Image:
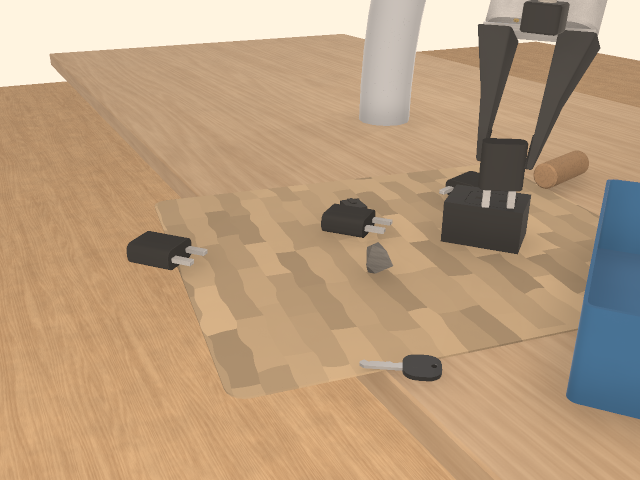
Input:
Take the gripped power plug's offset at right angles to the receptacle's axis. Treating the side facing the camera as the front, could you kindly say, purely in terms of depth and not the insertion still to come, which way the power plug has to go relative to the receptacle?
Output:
Toward the back
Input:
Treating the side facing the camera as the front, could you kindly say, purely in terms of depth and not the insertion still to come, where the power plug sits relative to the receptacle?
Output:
In front of it
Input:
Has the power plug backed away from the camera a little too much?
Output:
No
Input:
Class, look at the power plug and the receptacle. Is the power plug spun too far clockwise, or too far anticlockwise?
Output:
anticlockwise
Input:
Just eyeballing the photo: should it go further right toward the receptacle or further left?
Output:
It should go further left.
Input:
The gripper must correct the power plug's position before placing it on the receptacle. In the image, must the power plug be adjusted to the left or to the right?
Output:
To the left
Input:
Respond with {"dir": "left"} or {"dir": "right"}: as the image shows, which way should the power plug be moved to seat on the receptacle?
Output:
{"dir": "left"}
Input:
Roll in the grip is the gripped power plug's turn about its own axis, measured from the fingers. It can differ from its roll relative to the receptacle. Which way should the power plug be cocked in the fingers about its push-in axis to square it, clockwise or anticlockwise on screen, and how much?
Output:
clockwise, 25.6°
